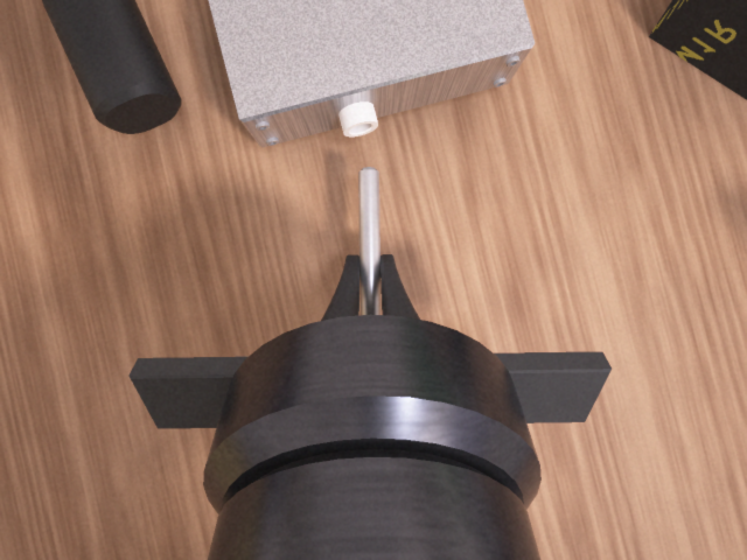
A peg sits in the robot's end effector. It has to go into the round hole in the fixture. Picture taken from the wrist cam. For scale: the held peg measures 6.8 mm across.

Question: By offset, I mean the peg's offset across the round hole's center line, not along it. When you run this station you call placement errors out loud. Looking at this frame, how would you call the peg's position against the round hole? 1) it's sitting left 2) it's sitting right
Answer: 1
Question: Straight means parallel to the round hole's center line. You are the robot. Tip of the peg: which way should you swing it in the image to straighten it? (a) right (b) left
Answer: b
